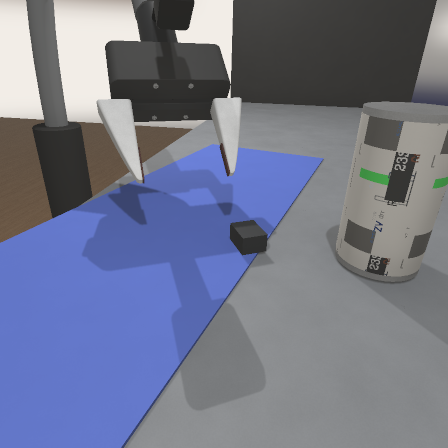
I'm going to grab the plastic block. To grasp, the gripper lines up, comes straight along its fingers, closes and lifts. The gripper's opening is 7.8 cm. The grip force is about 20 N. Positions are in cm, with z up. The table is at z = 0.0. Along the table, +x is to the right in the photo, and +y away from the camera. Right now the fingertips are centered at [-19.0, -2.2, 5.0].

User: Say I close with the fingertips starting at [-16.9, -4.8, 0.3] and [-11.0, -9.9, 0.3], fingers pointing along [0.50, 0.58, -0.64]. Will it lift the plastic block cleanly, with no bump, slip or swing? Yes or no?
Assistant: No
